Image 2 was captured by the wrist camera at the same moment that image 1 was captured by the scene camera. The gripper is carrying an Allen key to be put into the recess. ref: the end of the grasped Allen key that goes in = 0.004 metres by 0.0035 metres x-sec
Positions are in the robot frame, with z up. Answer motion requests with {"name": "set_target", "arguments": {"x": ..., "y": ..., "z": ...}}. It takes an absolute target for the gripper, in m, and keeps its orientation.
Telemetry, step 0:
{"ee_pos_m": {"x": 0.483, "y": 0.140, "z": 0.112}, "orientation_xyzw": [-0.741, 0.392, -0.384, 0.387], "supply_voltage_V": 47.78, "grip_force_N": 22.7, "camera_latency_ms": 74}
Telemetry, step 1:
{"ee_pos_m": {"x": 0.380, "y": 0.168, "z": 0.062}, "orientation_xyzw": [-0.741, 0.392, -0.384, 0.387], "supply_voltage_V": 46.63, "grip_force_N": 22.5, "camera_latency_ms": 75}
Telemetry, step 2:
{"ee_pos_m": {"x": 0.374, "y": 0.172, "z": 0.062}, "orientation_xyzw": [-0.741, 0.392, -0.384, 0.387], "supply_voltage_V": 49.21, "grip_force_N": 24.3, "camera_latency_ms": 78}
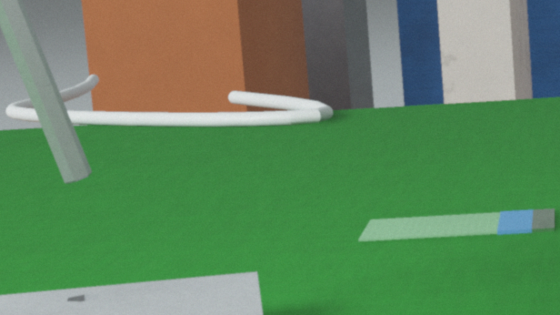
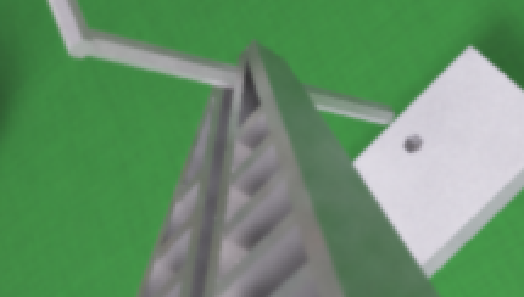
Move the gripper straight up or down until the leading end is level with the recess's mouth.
{"name": "set_target", "arguments": {"x": 0.374, "y": 0.172, "z": 0.045}}
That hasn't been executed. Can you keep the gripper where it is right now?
{"name": "set_target", "arguments": {"x": 0.374, "y": 0.172, "z": 0.062}}
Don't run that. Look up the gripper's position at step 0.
{"x": 0.483, "y": 0.140, "z": 0.112}
